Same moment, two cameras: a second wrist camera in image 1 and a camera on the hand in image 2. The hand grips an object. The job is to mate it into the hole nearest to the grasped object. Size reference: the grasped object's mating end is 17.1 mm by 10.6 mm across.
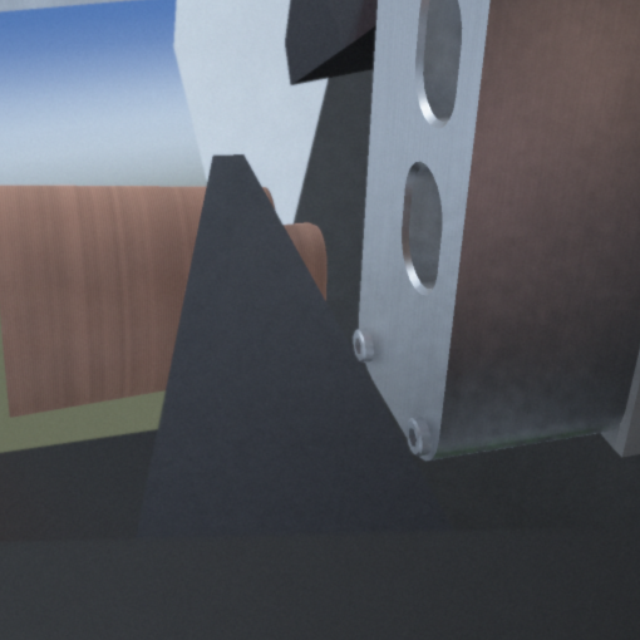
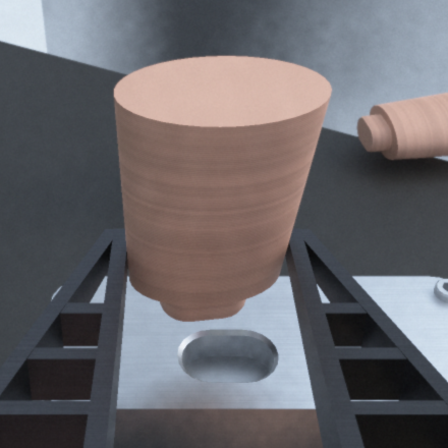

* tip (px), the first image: (316, 277)
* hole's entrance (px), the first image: (420, 229)
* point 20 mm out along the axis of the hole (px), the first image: (294, 245)
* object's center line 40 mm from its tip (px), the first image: (54, 299)
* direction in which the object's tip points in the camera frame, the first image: [0.98, -0.08, 0.17]
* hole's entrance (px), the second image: (227, 355)
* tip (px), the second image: (202, 301)
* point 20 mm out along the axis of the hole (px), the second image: (232, 287)
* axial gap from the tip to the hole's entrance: 17 mm
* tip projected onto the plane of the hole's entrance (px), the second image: (200, 357)
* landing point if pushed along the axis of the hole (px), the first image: (419, 264)
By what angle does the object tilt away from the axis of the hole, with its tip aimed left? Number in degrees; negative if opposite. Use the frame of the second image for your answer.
2.9
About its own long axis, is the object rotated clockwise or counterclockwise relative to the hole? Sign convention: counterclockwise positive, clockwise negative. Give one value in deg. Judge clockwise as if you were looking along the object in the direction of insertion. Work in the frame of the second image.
10.9
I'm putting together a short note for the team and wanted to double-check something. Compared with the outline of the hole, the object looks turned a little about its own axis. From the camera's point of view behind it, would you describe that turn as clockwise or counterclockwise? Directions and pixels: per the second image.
Counterclockwise
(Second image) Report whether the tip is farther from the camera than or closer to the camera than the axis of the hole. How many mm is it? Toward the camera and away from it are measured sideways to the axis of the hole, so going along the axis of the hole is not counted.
closer, 1 mm
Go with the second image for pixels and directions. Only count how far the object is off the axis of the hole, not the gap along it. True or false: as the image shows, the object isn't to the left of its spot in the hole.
False
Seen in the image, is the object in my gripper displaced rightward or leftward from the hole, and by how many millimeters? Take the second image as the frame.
Leftward, 6 mm
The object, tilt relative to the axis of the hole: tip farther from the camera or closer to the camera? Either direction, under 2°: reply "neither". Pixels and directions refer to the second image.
neither
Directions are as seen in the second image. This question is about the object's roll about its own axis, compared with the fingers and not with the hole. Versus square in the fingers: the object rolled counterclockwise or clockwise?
counterclockwise
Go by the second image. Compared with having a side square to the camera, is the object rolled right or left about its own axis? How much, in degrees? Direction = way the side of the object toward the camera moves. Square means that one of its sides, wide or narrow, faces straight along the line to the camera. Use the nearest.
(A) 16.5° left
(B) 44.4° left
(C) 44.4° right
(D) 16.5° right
D
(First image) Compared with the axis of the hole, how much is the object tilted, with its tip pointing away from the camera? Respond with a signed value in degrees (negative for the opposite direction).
1.5
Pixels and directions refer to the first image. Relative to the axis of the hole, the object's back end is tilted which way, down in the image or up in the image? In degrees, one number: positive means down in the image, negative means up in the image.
-2.5
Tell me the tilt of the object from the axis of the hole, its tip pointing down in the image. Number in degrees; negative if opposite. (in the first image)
2.5
